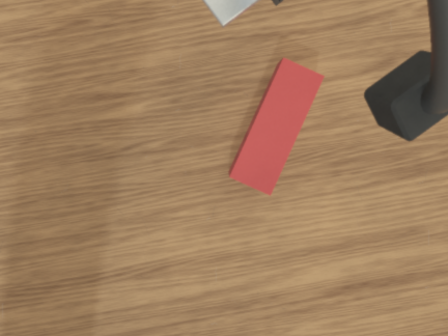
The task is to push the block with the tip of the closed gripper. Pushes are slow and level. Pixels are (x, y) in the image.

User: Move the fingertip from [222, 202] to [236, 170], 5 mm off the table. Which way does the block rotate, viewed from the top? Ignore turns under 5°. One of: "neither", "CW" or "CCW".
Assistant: neither
